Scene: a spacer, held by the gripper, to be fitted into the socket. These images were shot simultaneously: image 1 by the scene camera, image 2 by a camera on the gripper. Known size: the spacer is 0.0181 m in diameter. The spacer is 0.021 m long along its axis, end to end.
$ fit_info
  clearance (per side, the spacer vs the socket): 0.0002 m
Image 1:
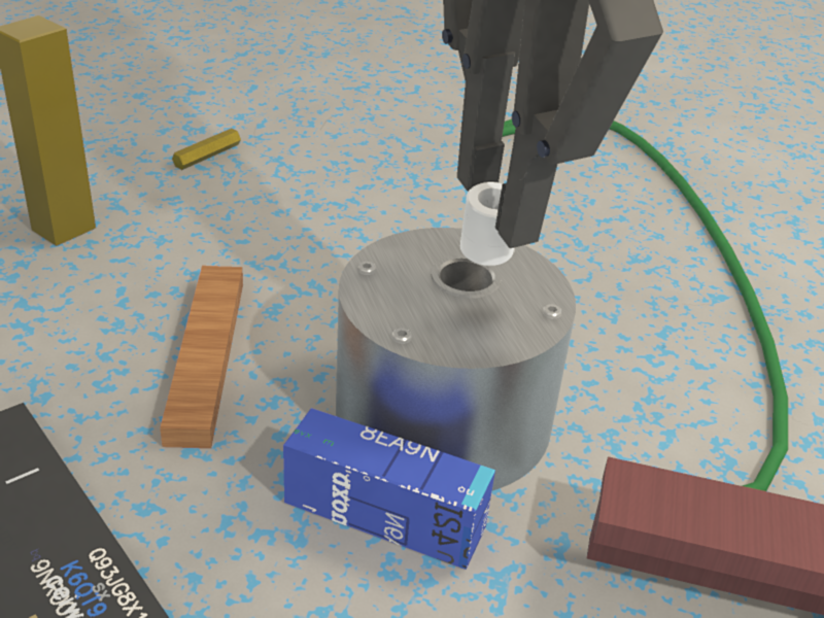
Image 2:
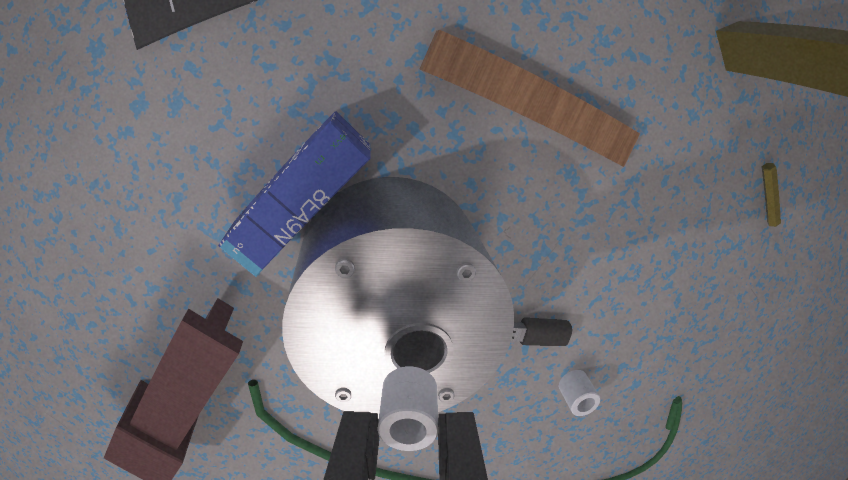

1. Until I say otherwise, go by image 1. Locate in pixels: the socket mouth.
[466, 274]

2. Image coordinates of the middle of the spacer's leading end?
[486, 247]

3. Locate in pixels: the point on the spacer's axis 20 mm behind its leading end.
[494, 201]

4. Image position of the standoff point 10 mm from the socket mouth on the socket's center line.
[469, 250]

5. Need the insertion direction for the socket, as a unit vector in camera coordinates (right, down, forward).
[-0.06, 0.80, 0.60]

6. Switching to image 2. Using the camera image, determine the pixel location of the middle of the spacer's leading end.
[409, 388]

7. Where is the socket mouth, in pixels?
[419, 353]

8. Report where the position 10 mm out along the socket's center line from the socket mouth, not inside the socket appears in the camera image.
[422, 371]

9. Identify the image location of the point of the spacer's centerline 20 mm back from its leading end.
[408, 429]

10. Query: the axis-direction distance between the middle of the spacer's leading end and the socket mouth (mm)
13.5 mm

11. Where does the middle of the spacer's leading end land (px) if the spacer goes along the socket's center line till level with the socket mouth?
[405, 363]

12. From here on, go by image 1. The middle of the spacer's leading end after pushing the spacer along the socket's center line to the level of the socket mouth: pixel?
[482, 279]

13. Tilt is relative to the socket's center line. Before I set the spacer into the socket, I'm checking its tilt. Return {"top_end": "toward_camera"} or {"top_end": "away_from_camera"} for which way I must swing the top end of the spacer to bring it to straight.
{"top_end": "away_from_camera"}

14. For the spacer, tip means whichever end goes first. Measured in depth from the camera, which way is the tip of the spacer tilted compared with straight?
Away from the camera

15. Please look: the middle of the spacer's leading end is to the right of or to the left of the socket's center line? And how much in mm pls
Right, 5.8 mm

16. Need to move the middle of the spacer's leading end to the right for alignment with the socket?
No

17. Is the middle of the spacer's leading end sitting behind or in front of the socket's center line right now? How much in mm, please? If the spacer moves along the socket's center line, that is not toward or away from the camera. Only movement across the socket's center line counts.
In front, 2.0 mm

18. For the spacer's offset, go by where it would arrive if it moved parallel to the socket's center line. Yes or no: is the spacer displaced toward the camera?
Yes

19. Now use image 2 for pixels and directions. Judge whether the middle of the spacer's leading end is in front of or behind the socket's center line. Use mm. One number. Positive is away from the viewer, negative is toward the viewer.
3.3

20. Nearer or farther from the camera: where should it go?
nearer
